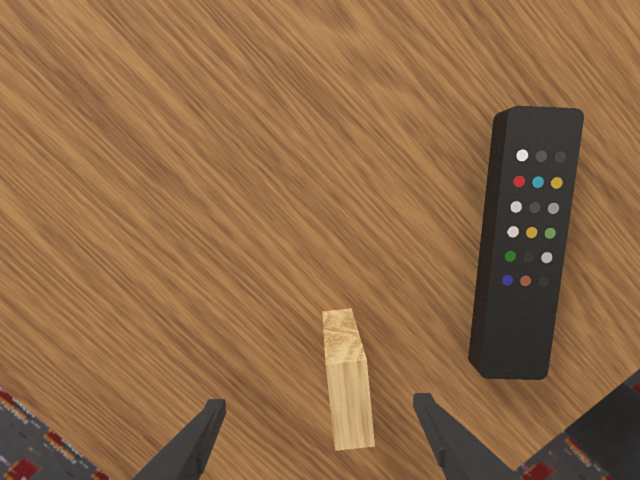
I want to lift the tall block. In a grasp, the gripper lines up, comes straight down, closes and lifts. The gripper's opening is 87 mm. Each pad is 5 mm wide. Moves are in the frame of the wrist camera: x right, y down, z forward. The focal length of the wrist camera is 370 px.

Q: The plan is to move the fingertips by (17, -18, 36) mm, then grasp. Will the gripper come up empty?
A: No
